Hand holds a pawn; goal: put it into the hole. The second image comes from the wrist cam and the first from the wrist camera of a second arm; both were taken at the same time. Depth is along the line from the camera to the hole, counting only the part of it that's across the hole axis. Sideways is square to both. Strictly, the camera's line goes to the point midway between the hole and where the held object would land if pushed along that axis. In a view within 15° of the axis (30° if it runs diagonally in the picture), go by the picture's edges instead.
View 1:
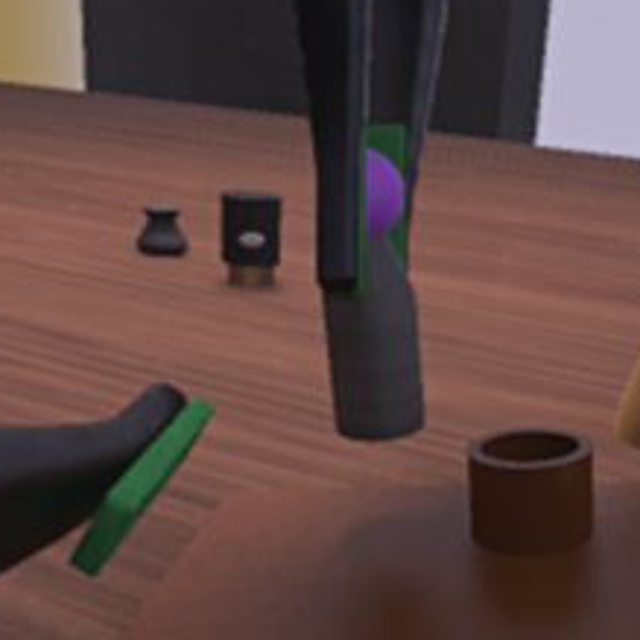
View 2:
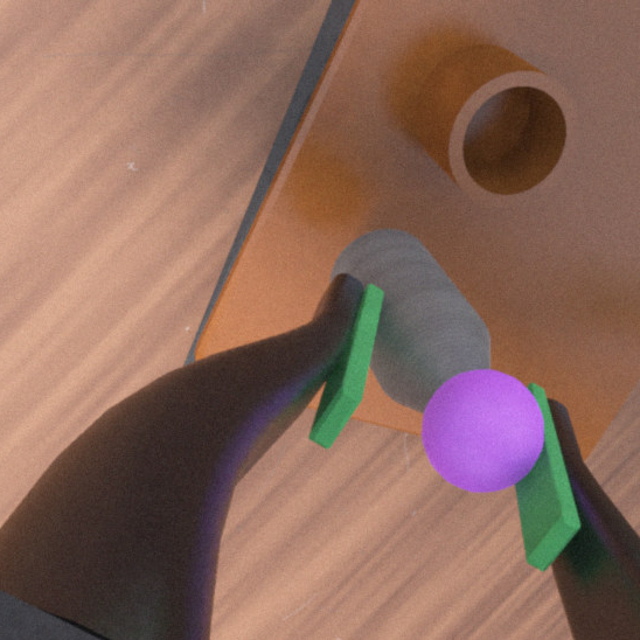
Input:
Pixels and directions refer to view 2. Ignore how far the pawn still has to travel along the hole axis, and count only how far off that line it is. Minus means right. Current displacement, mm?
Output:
29.1 mm
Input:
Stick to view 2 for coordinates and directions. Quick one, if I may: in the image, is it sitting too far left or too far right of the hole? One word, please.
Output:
left
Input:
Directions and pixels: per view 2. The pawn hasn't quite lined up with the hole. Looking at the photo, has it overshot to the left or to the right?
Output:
It has overshot to the left.
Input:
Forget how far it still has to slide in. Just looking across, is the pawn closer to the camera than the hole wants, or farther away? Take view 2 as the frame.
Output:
farther away
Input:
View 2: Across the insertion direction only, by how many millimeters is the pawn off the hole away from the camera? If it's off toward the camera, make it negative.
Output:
+1.2 mm
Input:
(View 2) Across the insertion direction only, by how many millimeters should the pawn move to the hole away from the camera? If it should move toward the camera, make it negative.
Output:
-1.2 mm
